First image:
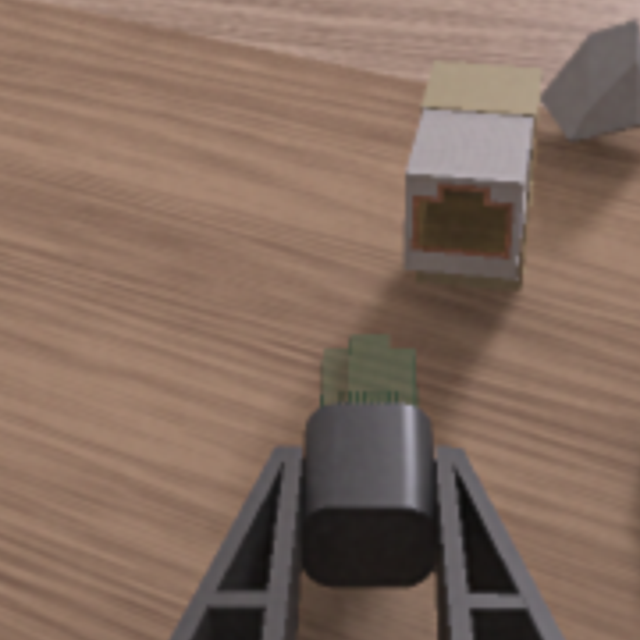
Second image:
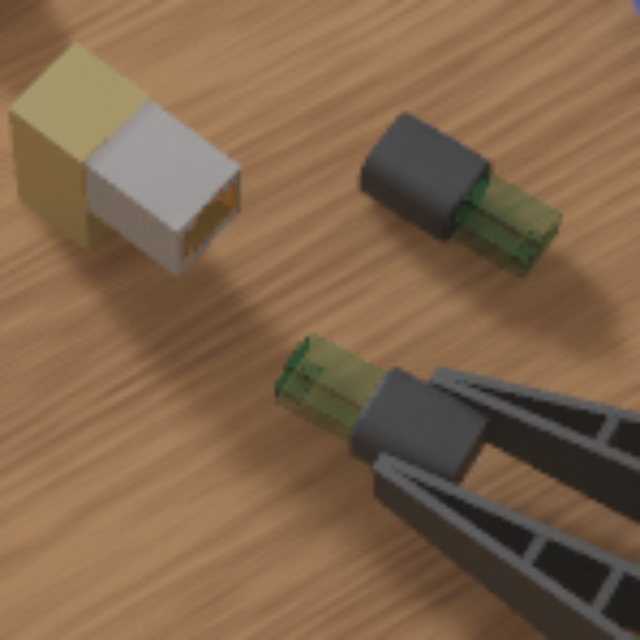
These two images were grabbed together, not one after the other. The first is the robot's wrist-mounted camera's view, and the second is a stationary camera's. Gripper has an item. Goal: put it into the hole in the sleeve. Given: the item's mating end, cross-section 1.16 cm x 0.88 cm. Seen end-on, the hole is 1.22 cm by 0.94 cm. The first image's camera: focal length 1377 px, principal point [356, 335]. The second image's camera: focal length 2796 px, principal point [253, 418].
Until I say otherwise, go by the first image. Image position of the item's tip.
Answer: [369, 368]

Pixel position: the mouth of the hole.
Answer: [461, 227]

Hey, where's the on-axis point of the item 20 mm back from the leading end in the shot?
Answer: [368, 469]

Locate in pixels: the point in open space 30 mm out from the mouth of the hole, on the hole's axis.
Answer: [436, 352]

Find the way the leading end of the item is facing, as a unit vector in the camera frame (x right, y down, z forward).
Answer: [0.01, -0.57, 0.82]

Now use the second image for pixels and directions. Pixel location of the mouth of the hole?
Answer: [209, 222]

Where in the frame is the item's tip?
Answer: [291, 366]

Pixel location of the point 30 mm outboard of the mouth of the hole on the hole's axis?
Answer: [350, 327]

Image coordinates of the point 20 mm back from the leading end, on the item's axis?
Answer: [397, 424]

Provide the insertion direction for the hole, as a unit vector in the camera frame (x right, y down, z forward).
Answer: [-0.77, -0.59, 0.26]

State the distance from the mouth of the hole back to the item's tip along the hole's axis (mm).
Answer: 25

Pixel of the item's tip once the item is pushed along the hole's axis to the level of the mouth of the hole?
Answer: [174, 278]

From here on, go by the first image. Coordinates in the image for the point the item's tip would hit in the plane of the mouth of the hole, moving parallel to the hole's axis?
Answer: [397, 263]

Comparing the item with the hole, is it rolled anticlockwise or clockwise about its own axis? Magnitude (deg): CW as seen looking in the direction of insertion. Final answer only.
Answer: 0°

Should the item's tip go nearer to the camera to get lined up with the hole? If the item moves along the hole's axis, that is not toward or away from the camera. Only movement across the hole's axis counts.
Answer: yes

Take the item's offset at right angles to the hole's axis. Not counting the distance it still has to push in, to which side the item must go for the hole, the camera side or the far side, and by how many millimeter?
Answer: To the camera side, 8 mm.

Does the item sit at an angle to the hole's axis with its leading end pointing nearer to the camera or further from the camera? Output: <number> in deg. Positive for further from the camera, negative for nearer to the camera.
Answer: 2

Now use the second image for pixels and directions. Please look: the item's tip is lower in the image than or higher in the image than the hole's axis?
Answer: lower
